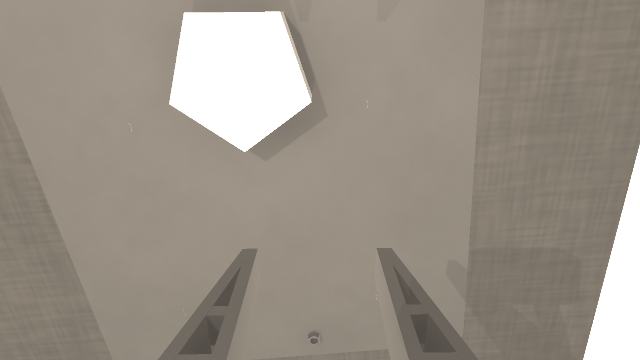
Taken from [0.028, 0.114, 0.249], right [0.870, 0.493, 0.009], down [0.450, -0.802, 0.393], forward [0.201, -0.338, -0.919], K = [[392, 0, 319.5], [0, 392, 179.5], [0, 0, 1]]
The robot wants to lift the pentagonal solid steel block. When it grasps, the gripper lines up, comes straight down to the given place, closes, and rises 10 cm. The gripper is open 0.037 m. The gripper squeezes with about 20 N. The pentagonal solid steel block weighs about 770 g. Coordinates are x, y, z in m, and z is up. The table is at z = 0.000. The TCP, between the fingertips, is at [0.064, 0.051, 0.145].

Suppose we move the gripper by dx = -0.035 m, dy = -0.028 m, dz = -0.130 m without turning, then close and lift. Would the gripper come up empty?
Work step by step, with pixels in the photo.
Open fingertips: [216, 150] and [275, 150]
Their height above the table: 0.015 m
Way in: clear.
The fingers overlap it by 0.007 m from their tips.
They meet a corner or a slope.
That's too steep for friction to hold.
Answer: Yes
